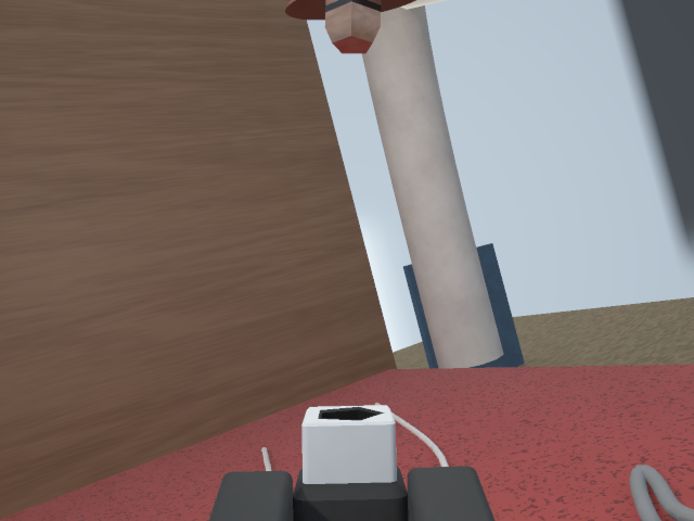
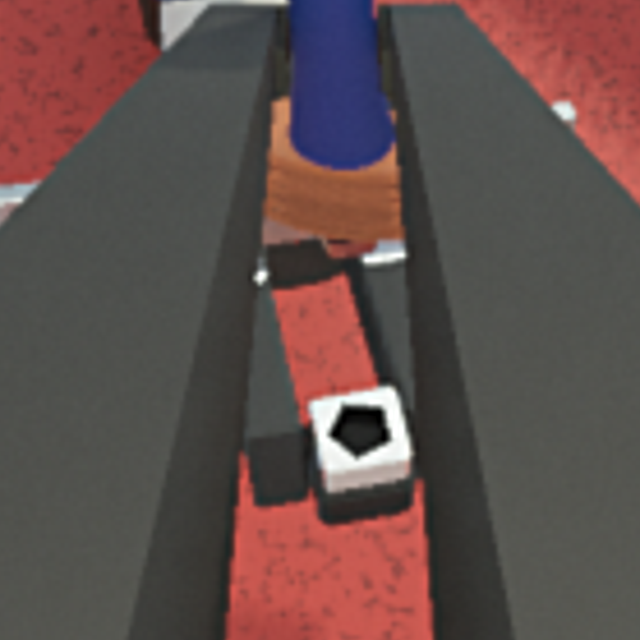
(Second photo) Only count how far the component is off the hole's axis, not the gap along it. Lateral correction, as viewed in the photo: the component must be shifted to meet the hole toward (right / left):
Right
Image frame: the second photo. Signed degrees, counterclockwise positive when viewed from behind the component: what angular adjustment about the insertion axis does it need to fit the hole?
+23
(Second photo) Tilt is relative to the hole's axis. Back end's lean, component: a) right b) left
b
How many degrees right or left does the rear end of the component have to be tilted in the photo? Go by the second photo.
2° right.
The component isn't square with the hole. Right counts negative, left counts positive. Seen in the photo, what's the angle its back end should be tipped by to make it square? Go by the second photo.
-2°
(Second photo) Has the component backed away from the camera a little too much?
No
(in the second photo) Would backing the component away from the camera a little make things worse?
No
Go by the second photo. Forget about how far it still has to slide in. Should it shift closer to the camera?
No
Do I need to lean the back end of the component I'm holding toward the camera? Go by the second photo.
No.
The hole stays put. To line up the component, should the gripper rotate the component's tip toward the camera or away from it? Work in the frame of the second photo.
Rotate the tip 3° toward the camera.
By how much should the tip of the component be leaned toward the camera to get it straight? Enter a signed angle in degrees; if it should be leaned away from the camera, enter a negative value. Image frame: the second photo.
3°
